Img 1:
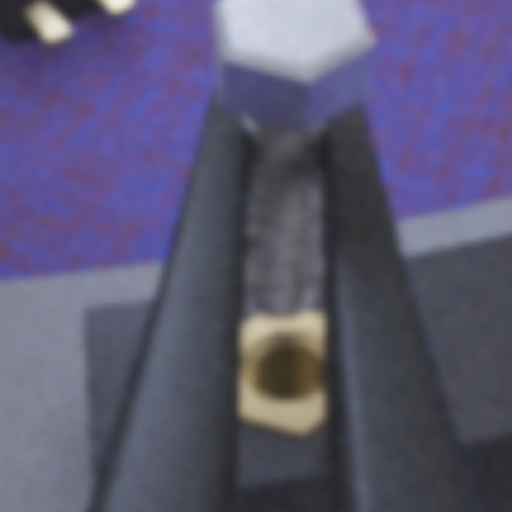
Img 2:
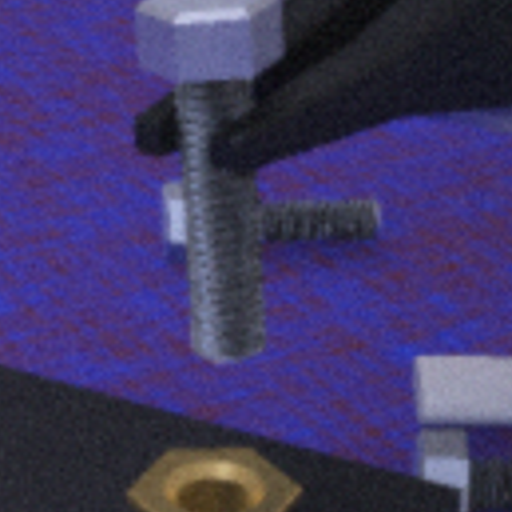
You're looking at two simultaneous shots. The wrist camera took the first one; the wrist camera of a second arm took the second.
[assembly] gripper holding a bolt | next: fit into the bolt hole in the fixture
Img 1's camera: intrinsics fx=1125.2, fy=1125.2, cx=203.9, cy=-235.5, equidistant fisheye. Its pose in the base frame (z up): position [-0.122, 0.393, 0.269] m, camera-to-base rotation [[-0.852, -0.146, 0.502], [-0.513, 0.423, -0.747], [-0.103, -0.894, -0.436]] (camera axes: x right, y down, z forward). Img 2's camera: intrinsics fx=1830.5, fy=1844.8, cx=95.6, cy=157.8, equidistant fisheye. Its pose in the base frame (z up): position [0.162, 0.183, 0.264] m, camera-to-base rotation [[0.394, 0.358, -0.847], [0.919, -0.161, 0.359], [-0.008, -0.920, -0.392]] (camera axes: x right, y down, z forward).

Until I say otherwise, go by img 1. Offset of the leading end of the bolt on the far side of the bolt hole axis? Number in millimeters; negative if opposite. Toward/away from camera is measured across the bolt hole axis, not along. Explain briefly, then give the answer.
Img 1: tip at (278, 293), bolt hole at (288, 365)
Img 2: tip at (229, 346), bolt hole at (214, 488)
Let g be the gap along the axis, d the offset away from img 1's camera, and s the offset to the right in img 1
s ≈ -0.6 mm
In img 1 it looks 11.8 mm out along the axis: 0.55 g + 0.84 d = 11.8
In img 2 it looks 22.3 mm out along the axis: 0.84 g - 0.48 d + 0.27 s = 22.3
Solving: g = 25.3 mm, d = -2.5 mm
Final answer: -2.5
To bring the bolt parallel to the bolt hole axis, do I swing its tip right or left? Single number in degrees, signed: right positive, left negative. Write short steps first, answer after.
Tip at (278, 293)
50 mm back along its center line: (290, 57)
If it were straight, that would be at (253, 60)
The difference has a component of 36.3 px right
At about 7.82 px/mm, that's 36.3 / 7.82 = 4.6 mm
Its back end leans asin(4.6 / 50) = 5° that way, so its tip points left
Final answer: +5
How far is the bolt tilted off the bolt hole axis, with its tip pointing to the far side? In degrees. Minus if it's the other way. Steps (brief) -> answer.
If it were straight, the bolt would be seen about 37° from end-on
It's seen about 37° from end-on
Its back end leans 37 - 37 = 0°
Final answer: 0
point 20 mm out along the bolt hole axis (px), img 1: (282, 299)
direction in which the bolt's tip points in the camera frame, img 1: [0.01, 0.90, 0.44]
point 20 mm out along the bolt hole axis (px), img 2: (217, 382)
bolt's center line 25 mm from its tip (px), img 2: (220, 198)
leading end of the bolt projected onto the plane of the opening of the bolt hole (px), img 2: (225, 482)
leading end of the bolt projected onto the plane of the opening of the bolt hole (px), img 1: (286, 377)
